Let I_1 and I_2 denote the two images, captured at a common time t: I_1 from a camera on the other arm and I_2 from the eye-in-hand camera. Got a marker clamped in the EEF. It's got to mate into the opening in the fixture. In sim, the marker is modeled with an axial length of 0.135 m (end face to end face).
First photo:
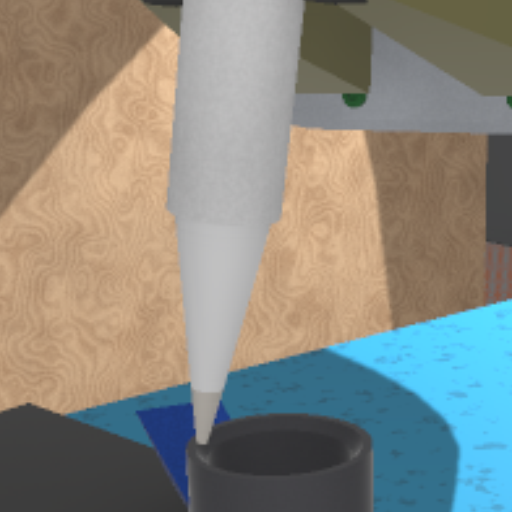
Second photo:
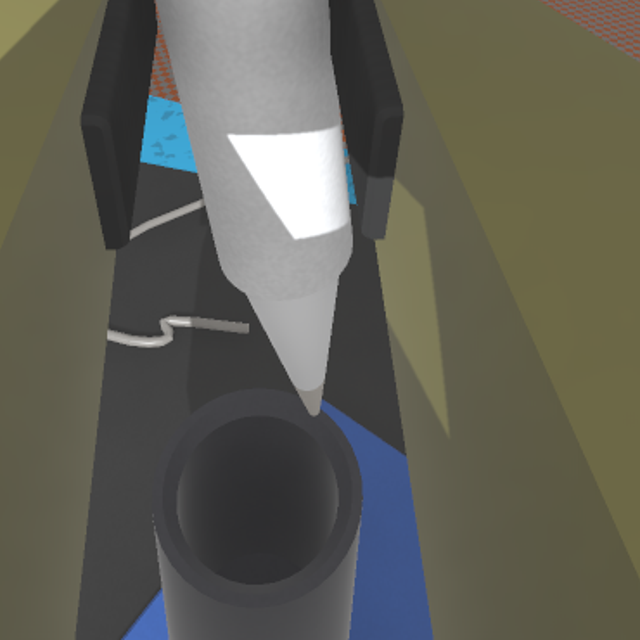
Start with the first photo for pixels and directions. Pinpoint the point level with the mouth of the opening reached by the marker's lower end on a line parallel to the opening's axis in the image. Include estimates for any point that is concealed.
[202, 456]
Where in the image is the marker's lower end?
[202, 442]
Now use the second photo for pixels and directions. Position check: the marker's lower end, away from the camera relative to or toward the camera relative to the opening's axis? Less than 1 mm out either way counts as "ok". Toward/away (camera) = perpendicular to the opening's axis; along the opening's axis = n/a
away
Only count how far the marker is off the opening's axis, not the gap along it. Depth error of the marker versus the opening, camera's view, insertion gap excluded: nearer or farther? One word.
farther
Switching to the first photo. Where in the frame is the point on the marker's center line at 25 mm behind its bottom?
[215, 298]
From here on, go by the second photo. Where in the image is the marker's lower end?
[314, 410]
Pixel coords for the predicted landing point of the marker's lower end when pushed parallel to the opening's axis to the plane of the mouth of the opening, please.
[313, 420]
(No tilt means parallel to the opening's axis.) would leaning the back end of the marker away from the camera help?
yes
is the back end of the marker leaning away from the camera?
no
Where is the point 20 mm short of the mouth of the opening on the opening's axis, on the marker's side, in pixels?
[256, 399]
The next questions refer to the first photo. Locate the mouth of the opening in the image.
[278, 444]
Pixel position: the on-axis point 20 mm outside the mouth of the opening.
[274, 331]
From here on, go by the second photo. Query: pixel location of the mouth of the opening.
[257, 484]
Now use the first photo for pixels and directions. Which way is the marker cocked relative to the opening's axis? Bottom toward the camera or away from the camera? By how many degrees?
away, 1°
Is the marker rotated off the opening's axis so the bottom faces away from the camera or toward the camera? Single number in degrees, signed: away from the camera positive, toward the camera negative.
1
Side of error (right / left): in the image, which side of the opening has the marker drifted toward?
Left
